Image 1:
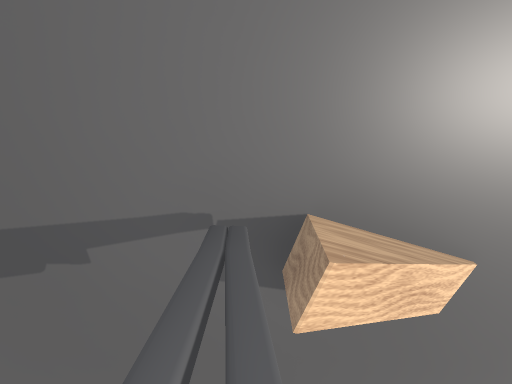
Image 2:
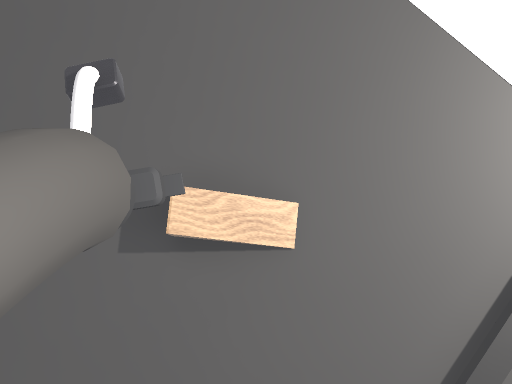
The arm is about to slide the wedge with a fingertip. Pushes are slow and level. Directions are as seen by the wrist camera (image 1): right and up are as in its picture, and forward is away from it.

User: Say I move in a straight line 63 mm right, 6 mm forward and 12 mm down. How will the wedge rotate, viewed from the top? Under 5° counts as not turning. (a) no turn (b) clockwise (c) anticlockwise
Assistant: b

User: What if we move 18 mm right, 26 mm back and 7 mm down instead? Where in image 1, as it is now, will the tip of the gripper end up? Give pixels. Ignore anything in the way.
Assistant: (264, 260)
